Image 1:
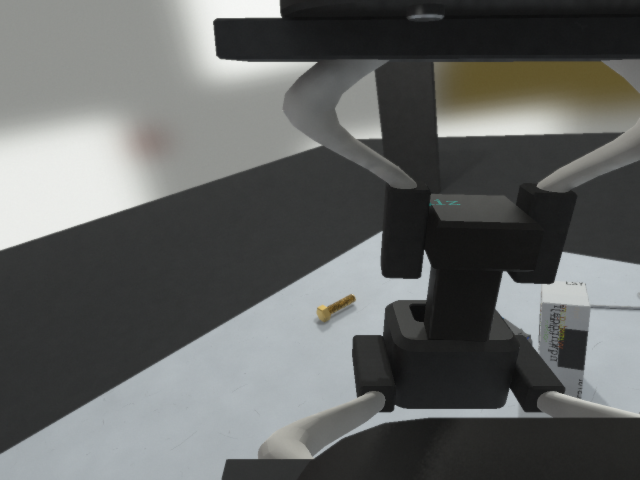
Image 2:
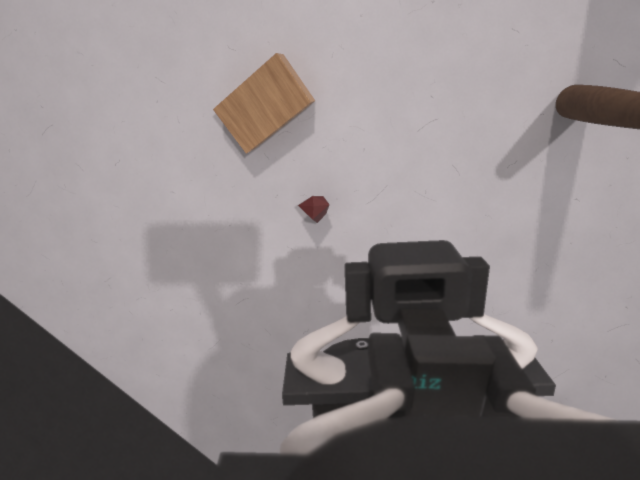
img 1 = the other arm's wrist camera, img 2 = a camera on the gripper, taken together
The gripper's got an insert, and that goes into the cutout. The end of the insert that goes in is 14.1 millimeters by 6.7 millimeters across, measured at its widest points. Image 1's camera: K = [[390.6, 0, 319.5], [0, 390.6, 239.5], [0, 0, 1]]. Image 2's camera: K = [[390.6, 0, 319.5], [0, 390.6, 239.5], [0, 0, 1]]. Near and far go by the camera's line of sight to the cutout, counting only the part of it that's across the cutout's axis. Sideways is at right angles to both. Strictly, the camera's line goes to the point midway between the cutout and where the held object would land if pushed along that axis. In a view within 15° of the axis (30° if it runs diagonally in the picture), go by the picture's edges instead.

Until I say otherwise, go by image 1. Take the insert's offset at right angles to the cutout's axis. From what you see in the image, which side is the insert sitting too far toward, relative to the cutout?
The right

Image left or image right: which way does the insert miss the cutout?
Image right

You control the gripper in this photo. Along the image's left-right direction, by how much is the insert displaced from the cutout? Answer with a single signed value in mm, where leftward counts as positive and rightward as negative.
-3.9 mm

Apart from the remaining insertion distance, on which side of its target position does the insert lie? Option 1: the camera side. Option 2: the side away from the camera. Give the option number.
1

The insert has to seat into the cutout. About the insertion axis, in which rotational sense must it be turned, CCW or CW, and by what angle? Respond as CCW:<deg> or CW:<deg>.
CCW:5

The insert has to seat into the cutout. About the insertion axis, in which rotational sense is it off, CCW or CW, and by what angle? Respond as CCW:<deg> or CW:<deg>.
CW:5
